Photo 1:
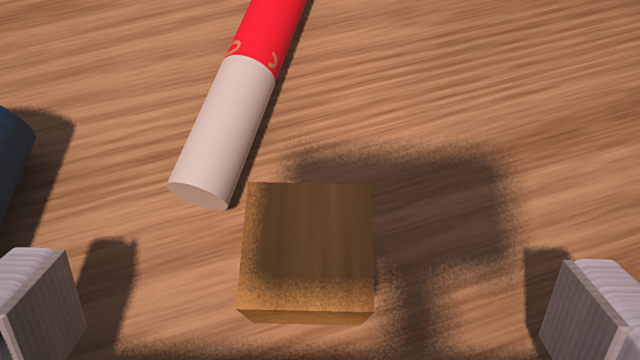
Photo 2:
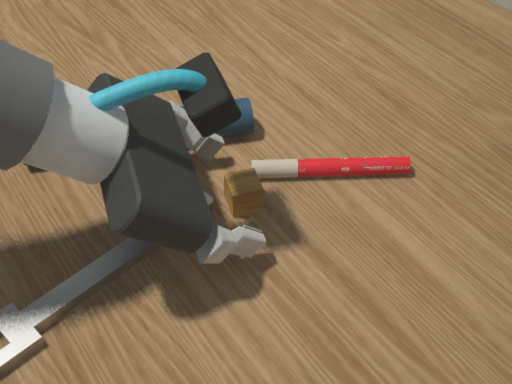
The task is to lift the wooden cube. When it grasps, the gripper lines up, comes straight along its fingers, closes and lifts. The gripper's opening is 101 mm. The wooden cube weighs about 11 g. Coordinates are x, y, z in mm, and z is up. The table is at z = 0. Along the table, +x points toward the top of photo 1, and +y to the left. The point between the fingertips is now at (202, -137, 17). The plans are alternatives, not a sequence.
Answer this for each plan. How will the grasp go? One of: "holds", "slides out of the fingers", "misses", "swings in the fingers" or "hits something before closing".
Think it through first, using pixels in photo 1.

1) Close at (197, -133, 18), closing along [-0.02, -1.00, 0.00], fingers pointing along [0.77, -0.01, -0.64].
Open fingertips: (46, 314) and (533, 324)
Their height above the table: 18 mm
Way in: clear.
The fingers overlap it by 5 mm from their tips.
Width at the pads: 26 mm
Once gripped, the pads press on it head-on.
Weight: about 11 g
Center of mass: (308, 258)
The pads can hold that.
Answer: holds

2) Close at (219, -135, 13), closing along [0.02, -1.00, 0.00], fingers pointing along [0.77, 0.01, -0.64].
Open fingertips: (89, 225) and (514, 220)
Their height above the table: 13 mm
Way in: clear.
The fingers overlap it by 25 mm from their tips.
Width at the pads: 26 mm
Once gripped, the pads press on it head-on.
Weight: about 11 g
Center of mass: (308, 258)
The pads can hold that.
Answer: holds
